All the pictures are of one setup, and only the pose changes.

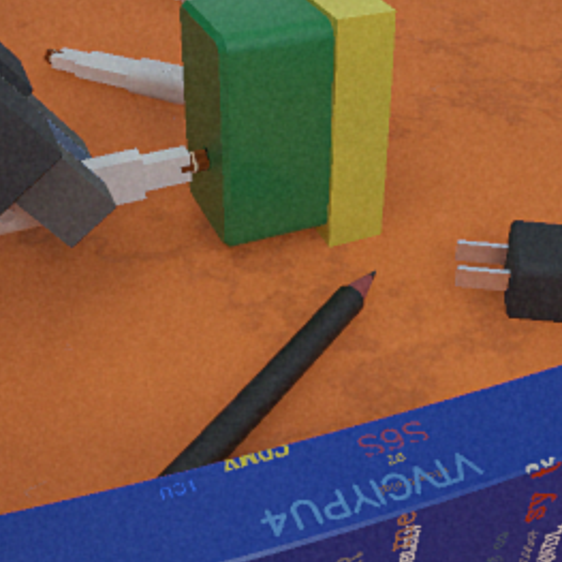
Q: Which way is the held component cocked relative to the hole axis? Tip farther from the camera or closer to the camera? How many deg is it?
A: 0°
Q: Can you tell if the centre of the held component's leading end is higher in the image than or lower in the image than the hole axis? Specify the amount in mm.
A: 0 mm
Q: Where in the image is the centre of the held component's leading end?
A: (205, 159)

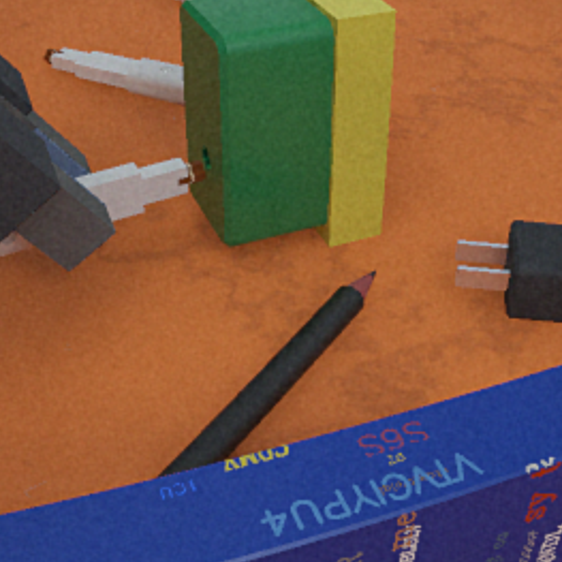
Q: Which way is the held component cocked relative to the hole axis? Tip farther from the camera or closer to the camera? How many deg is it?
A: 5° farther
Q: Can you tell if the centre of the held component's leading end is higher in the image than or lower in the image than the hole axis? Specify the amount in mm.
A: 3 mm lower
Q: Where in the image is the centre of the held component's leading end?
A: (201, 170)

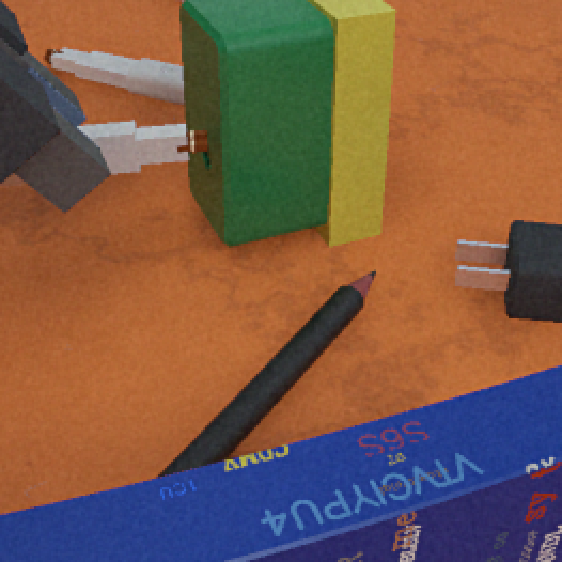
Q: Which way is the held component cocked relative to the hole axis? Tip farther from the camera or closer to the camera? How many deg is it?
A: 18° closer
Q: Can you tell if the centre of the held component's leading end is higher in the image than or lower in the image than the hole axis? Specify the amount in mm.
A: 5 mm higher
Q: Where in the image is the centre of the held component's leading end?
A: (207, 140)

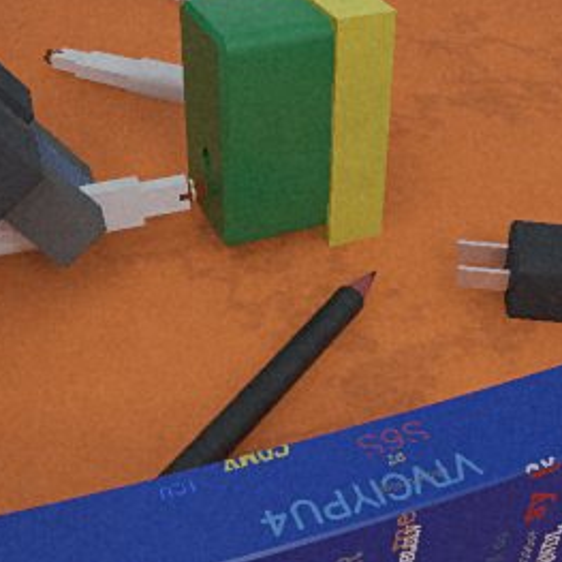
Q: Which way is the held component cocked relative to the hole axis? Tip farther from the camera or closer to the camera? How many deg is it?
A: 7° closer
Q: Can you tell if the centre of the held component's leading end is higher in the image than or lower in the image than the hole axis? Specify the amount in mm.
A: 9 mm lower
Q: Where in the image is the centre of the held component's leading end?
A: (205, 188)

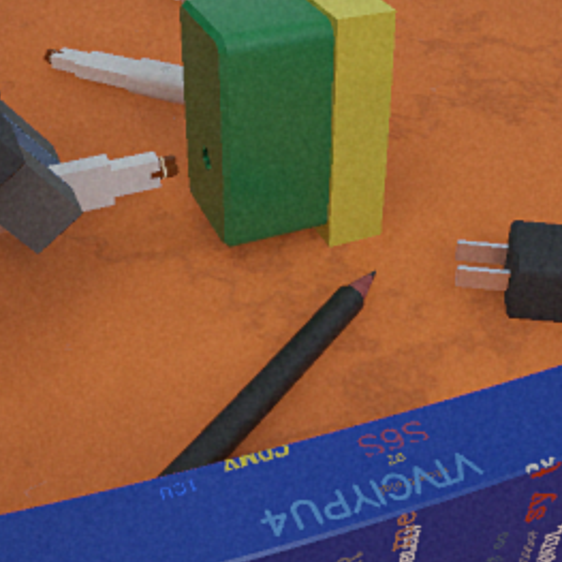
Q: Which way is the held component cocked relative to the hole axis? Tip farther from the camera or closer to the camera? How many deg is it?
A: 0°
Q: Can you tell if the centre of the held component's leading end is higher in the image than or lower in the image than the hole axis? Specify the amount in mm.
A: 0 mm
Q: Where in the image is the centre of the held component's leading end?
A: (175, 165)

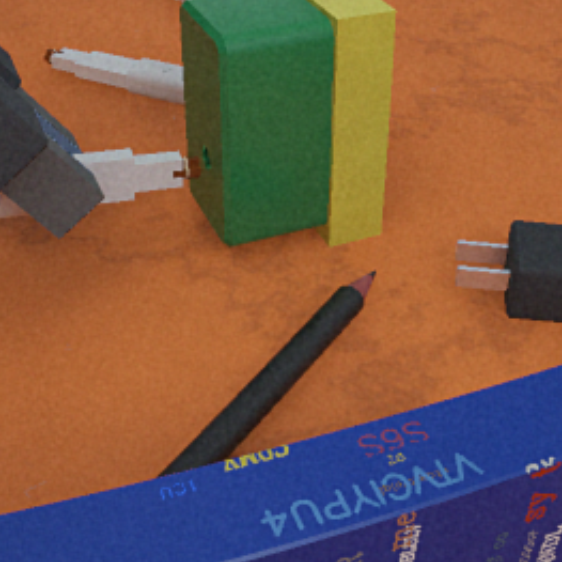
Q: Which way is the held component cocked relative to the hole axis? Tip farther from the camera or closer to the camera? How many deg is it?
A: 0°
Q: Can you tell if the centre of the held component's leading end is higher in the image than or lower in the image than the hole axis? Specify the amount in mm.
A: 2 mm lower
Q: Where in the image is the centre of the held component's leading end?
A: (198, 167)
